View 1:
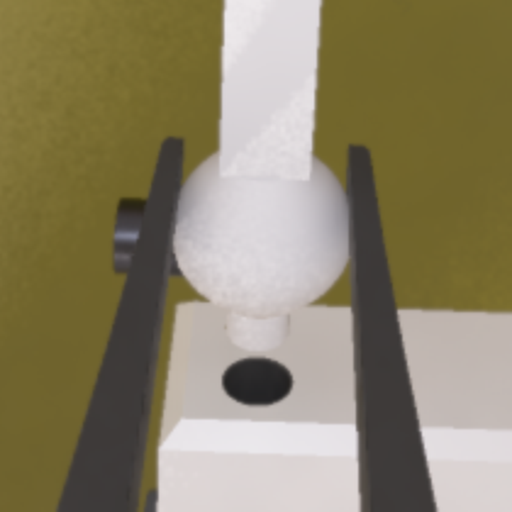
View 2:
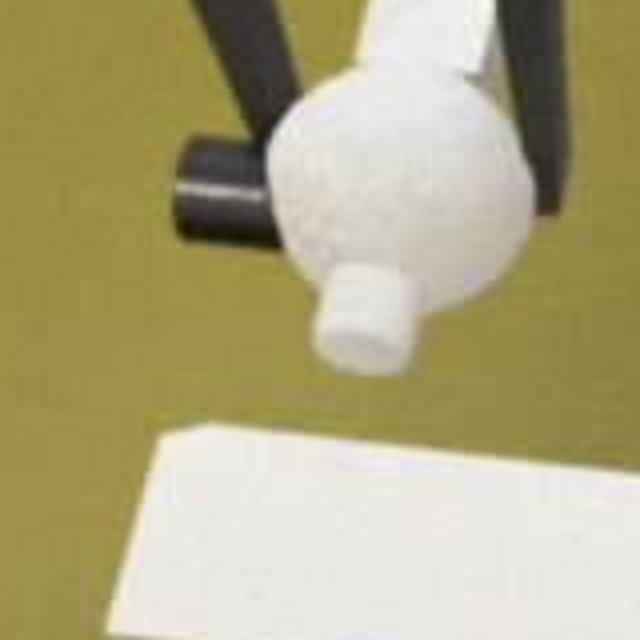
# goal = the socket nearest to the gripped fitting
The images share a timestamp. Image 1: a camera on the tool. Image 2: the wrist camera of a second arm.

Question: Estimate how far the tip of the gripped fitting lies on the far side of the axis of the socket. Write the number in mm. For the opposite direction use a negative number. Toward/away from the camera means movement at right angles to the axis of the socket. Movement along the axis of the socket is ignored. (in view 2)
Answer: -2.3
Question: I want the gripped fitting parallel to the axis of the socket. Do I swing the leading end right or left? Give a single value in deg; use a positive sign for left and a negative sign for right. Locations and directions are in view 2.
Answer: 0
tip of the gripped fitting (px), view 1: (257, 331)
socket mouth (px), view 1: (257, 381)
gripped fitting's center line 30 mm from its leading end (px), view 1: (268, 90)
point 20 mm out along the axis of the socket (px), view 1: (264, 231)
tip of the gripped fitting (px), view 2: (360, 352)
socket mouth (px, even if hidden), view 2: (341, 480)
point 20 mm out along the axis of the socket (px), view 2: (401, 233)
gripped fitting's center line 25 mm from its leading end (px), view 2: (431, 61)
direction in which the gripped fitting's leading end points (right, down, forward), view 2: [-0.14, 0.85, -0.51]
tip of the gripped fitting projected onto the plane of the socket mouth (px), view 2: (332, 464)
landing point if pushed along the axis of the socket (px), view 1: (254, 396)
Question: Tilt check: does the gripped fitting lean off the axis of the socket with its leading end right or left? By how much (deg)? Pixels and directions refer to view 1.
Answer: 0°
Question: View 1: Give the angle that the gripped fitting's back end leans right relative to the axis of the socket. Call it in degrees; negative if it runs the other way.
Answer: 0
